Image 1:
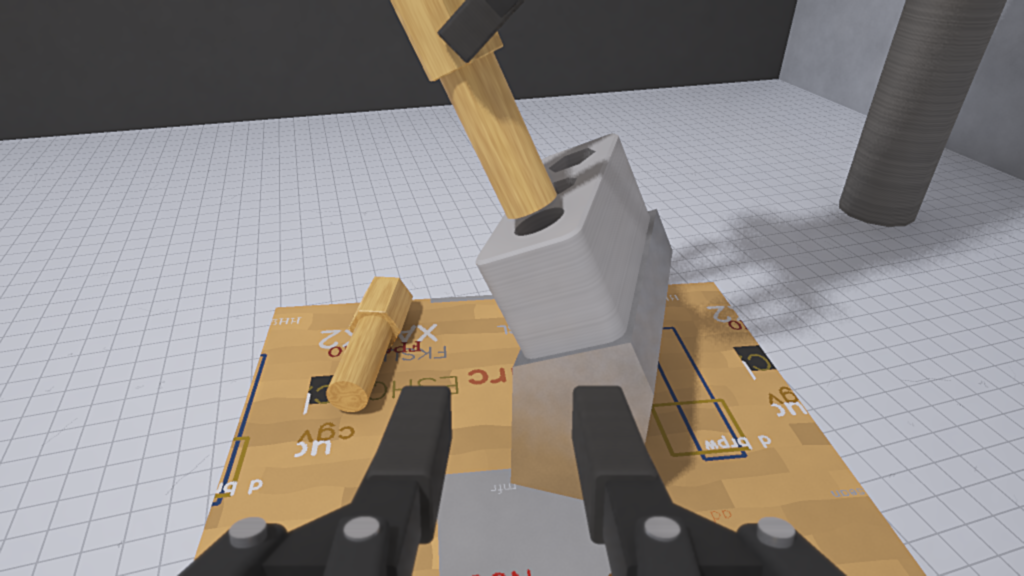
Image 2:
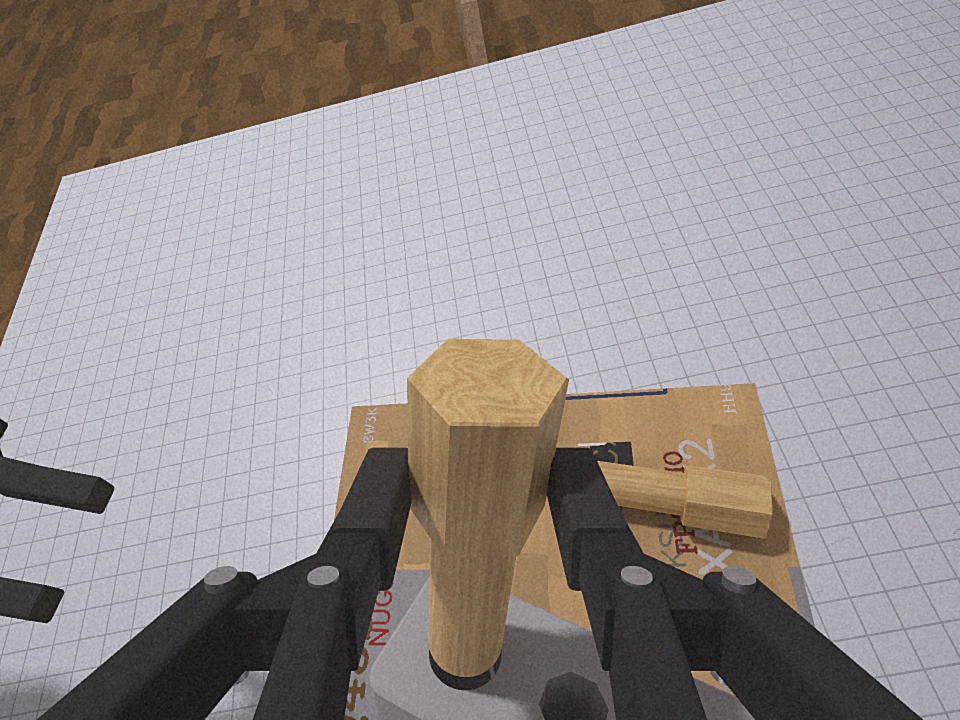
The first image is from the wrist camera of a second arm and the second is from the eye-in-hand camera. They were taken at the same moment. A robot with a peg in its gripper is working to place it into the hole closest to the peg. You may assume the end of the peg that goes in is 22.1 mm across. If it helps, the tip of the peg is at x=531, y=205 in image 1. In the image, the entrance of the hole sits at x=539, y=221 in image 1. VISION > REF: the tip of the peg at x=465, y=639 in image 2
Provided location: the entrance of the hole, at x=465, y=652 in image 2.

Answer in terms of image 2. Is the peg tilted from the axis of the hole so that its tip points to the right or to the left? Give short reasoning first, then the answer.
Tip at x=465, y=639
50 mm back along its center line: x=475, y=532
If it were straight, that would be at x=466, y=531
The difference has a component of 8.8 px to the right
At about 4.0 px/mm, that's 8.8 / 4.0 = 2.2 mm
Its tail end leans asin(2.2 / 50) = 3° that way, so its tip points to the left
=> left
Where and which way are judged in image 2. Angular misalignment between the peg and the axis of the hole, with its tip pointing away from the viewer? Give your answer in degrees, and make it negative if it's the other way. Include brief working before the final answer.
If it were straight, the peg would be seen about 29° from end-on
It's seen about 29° from end-on
Its tail end leans 29 - 29 = 0°
=> 0
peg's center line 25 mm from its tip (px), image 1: x=505, y=149
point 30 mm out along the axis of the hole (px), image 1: x=508, y=155
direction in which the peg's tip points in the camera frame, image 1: [0.42, 0.84, 0.35]
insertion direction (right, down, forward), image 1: [0.42, 0.82, 0.39]
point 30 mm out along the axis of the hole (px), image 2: x=465, y=595
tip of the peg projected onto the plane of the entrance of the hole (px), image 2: x=465, y=652
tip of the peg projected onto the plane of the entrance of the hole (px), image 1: x=539, y=221
